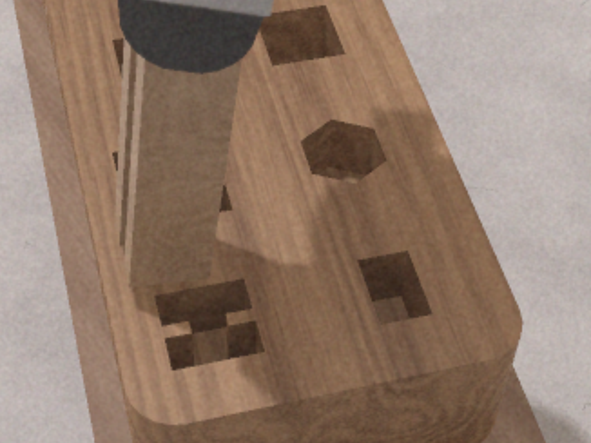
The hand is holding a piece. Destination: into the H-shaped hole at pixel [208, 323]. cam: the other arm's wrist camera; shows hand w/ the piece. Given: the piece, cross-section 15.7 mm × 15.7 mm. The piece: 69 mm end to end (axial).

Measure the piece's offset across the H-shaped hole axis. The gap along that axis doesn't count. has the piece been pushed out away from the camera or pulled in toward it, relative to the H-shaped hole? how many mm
pushed out away from the camera, 15.0 mm
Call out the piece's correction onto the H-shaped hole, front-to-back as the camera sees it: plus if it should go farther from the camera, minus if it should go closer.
-15.0 mm
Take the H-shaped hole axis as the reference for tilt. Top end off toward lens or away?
away
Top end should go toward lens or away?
toward
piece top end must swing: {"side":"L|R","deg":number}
{"side":"L","deg":7}
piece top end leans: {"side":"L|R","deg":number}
{"side":"R","deg":7}
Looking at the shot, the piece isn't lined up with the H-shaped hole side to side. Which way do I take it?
Right
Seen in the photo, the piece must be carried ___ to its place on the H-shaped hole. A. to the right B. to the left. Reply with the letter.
A
